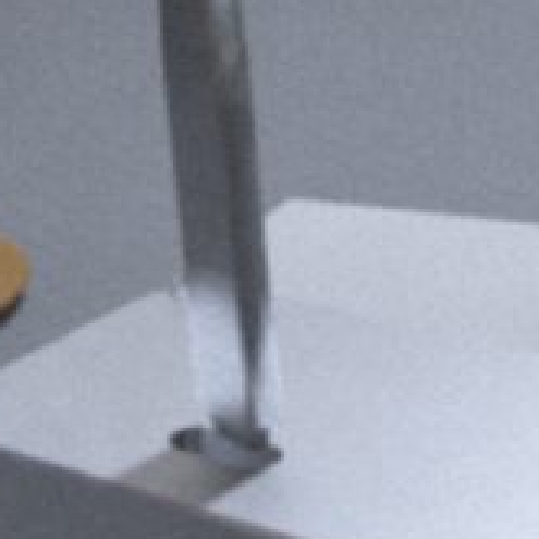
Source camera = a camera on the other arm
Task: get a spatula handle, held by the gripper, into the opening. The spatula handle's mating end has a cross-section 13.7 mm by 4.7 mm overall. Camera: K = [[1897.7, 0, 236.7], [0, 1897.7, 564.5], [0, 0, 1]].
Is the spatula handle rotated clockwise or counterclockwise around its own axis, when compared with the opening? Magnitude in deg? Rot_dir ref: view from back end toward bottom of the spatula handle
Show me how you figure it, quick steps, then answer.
Across its bottom, its midline runs from (233, 442) to (252, 435)
Matched to the opening, that would run from (235, 443) to (249, 434)
So it's rolled about 18° clockwise
So: Clockwise, 18 degrees
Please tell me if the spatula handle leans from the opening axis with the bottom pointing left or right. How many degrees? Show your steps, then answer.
Bottom at (242, 439)
30 mm back along its center line: (218, 196)
If it were straight, that would be at (229, 195)
The difference has a component of 10.5 px left
At about 8.99 px/mm, that's 10.5 / 8.99 = 1.2 mm
Its back end leans asin(1.2 / 30) = 2° that way, so its bottom points right
So: Right, 2 degrees
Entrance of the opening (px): (224, 447)
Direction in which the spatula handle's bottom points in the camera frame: [0.09, 0.87, 0.49]
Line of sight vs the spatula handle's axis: 65 degrees
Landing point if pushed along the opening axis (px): (243, 443)
